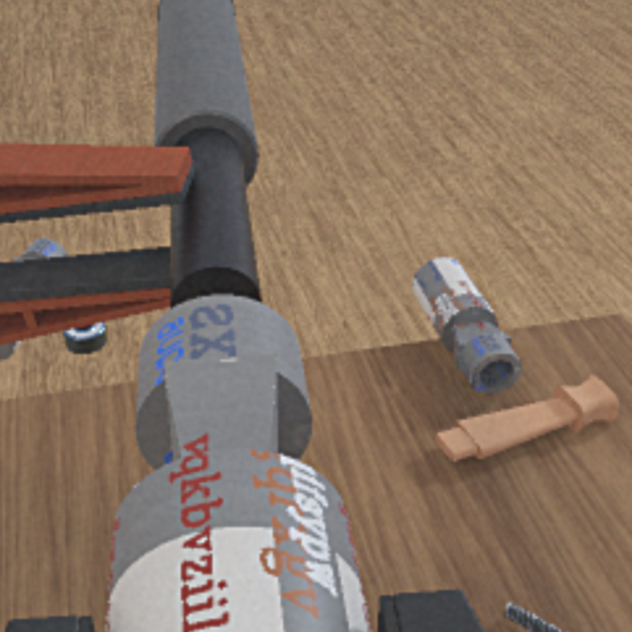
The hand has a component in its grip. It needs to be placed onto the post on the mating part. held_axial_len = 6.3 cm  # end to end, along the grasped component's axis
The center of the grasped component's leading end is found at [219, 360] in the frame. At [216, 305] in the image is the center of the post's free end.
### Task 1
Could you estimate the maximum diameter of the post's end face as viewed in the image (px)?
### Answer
91 px
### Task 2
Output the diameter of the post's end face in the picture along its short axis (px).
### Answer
75 px
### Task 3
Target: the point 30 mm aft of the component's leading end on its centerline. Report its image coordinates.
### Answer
[232, 559]
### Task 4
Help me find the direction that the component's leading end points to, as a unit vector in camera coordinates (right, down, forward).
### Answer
[-0.04, -0.55, 0.83]
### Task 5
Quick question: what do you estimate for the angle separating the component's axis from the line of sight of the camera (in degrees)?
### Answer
38°
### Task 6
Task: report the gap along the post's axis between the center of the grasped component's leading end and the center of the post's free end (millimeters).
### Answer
13.7 mm
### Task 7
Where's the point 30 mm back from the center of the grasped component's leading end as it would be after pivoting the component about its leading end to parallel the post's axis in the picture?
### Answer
[233, 558]
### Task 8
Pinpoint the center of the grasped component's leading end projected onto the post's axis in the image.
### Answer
[220, 370]
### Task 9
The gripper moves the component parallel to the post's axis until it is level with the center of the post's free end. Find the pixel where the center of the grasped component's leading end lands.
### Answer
[215, 295]
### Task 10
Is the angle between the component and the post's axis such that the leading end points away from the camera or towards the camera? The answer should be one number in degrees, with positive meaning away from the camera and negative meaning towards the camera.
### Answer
0
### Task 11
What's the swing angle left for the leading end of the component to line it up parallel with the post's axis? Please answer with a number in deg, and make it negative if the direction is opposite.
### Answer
0
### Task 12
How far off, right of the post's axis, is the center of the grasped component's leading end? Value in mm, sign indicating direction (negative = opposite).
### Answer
-0.1
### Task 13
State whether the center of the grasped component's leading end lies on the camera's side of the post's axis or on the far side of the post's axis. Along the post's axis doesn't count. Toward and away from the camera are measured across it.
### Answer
camera's side
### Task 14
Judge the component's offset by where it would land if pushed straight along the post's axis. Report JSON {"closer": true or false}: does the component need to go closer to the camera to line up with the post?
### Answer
{"closer": false}
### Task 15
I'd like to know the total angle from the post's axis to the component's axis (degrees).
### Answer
0°
